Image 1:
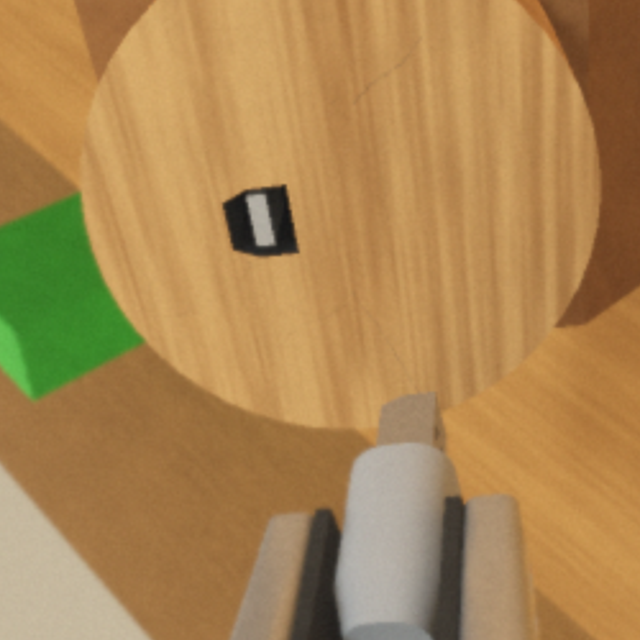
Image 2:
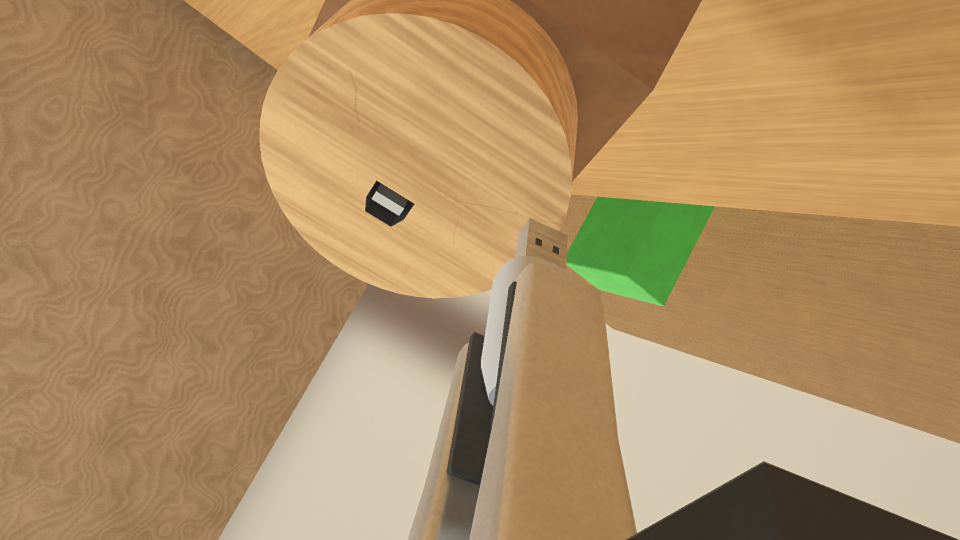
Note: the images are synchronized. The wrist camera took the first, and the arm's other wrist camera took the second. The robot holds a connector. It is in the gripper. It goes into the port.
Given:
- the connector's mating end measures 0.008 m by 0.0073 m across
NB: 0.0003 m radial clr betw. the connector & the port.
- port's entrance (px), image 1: [260, 223]
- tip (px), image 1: [413, 417]
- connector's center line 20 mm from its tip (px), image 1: [402, 532]
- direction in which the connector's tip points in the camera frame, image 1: [0.12, -0.69, 0.71]
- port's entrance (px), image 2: [386, 205]
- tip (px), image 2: [539, 238]
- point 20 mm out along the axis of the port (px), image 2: [355, 266]
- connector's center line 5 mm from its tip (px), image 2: [537, 256]
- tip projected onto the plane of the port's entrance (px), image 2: [541, 224]
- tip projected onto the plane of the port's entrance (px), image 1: [413, 396]
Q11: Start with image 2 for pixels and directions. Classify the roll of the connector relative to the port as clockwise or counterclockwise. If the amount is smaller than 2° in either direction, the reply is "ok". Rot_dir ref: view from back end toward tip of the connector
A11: counterclockwise
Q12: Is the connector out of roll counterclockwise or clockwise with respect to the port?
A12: counterclockwise
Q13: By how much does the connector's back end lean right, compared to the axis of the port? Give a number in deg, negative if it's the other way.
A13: +4
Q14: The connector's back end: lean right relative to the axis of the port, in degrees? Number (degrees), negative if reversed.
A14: +4
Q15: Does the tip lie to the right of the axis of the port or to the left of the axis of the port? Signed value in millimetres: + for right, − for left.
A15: +29.9
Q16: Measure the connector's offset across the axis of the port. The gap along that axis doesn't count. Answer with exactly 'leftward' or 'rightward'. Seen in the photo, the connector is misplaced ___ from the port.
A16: rightward
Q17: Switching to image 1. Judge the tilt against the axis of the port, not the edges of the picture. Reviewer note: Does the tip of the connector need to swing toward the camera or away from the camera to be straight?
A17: The tip needs to swing 6° away from the camera.
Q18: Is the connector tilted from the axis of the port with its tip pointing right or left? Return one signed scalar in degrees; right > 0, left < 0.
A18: +3
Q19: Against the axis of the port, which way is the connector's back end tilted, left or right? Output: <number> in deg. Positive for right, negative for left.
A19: -3
